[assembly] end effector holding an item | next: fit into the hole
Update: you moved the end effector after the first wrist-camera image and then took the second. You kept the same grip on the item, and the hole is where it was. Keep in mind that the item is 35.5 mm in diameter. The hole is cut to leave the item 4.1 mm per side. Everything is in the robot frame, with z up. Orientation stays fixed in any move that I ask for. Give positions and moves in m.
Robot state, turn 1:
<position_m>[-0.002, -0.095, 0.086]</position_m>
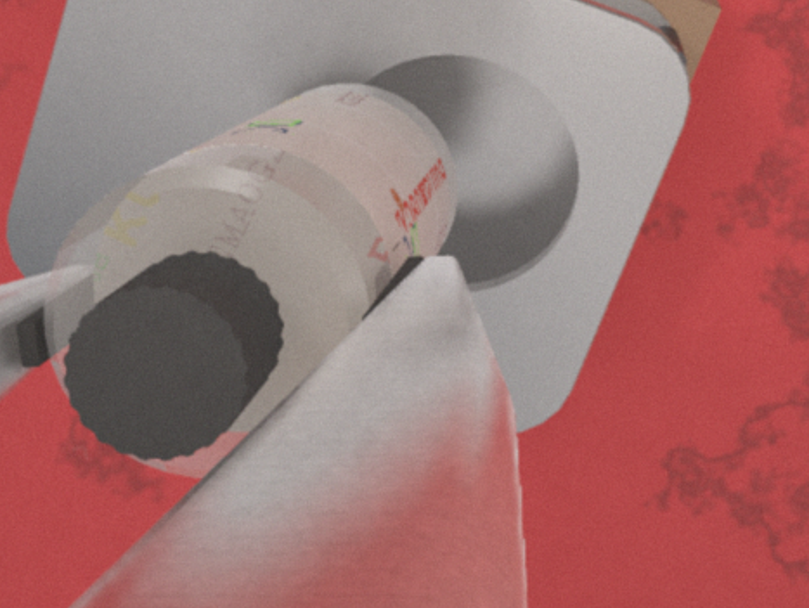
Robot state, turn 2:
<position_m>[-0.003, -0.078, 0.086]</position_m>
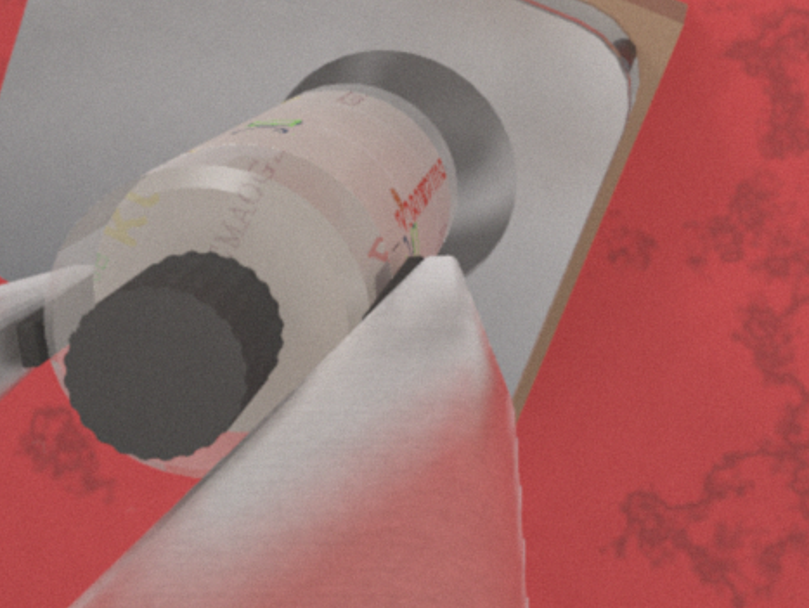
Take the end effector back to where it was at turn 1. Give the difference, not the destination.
[0.001, -0.017, 0.000]
